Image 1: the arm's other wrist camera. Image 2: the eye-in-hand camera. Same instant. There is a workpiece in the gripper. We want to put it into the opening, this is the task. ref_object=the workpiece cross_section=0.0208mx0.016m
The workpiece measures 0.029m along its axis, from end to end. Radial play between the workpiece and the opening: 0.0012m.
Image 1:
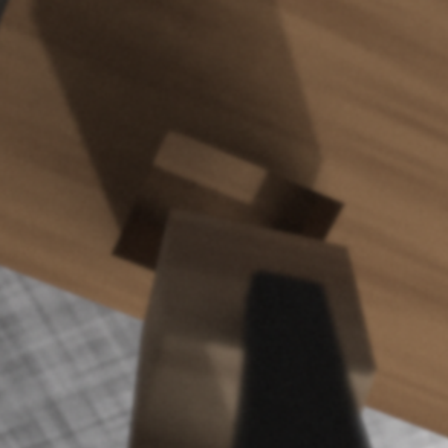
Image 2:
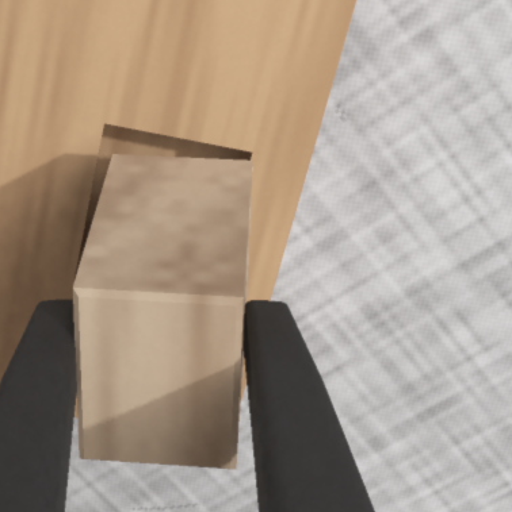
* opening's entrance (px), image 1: [226, 229]
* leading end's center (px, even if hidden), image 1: [243, 286]
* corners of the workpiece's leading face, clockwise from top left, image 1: [175, 211], [340, 247], [307, 356], [147, 323]
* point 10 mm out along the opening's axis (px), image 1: [226, 268]
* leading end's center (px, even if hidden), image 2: [181, 233]
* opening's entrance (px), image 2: [160, 218]
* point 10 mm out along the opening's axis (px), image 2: [156, 260]
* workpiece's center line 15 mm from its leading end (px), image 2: [170, 304]
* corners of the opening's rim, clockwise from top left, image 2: [104, 123], [252, 152], [212, 306], [73, 280]
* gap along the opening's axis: 8.0 mm
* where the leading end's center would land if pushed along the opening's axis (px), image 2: [183, 200]
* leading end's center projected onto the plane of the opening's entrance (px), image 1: [243, 254]
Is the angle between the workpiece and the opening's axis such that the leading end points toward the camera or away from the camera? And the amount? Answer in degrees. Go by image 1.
3 deg away
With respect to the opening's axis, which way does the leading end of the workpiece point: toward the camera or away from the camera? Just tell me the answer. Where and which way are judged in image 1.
away
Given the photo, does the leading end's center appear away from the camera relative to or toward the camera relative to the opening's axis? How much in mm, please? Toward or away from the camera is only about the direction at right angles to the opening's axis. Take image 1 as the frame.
3.4 mm away
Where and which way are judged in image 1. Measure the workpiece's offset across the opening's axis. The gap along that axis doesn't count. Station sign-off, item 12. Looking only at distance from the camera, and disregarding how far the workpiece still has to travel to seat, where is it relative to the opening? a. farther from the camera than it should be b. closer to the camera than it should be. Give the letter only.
a
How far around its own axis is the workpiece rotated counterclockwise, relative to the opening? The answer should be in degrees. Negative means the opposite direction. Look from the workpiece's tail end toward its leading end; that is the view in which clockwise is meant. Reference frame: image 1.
11
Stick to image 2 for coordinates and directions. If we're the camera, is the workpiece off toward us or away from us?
toward us
